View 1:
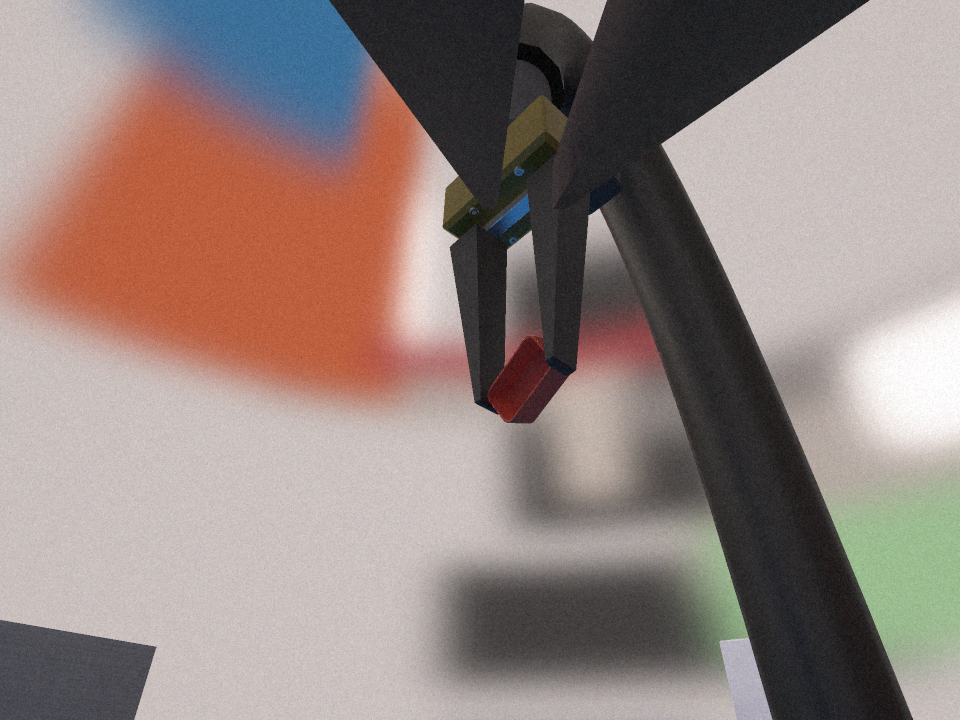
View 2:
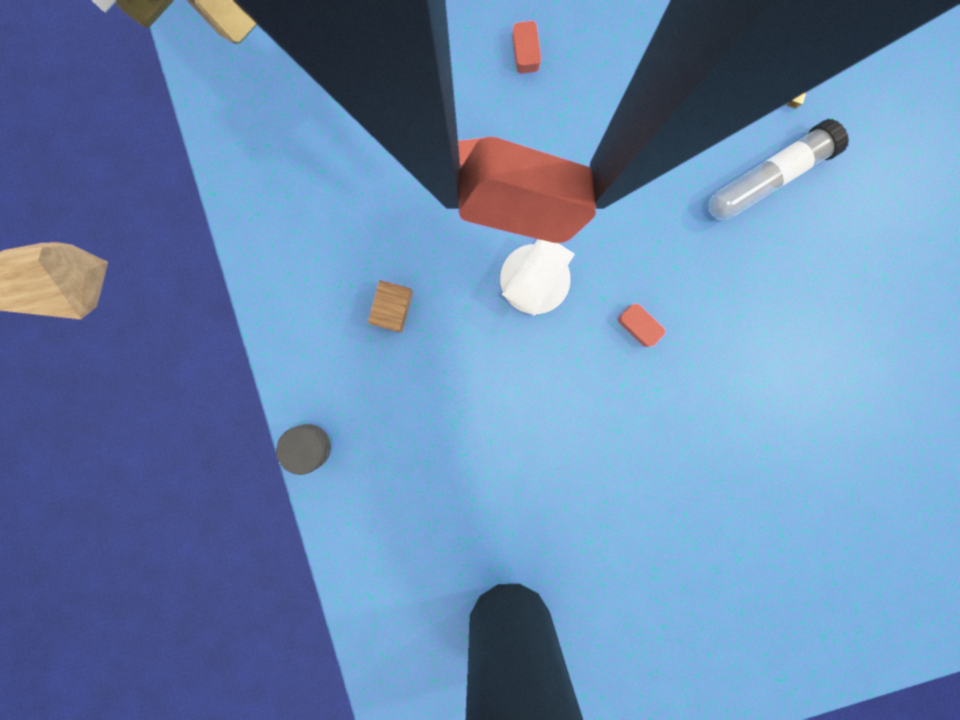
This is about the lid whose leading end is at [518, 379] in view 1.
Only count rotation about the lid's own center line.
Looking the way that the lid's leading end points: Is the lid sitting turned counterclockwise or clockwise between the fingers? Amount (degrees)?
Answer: clockwise, 24 degrees
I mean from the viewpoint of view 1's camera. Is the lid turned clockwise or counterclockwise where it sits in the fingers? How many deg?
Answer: counterclockwise, 24 degrees
